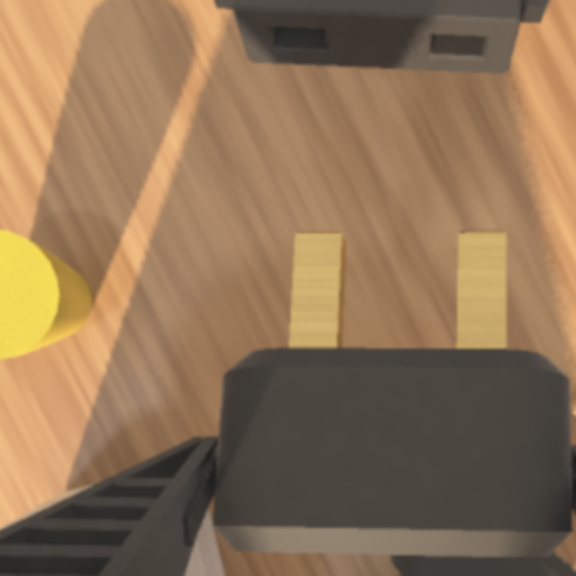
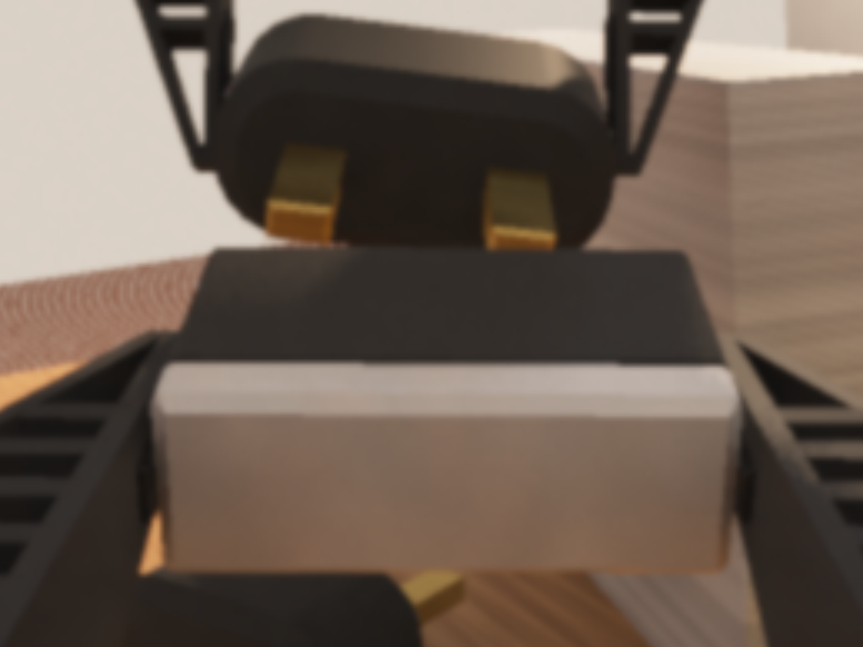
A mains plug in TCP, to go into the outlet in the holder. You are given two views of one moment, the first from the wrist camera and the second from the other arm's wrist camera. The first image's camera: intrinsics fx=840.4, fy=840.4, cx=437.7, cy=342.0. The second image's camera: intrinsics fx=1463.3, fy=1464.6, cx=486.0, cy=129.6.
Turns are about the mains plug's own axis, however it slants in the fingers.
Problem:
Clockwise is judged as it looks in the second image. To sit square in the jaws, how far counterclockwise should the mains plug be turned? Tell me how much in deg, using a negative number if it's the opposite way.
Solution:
7

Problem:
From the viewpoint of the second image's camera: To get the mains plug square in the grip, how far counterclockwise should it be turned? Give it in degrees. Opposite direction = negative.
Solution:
7
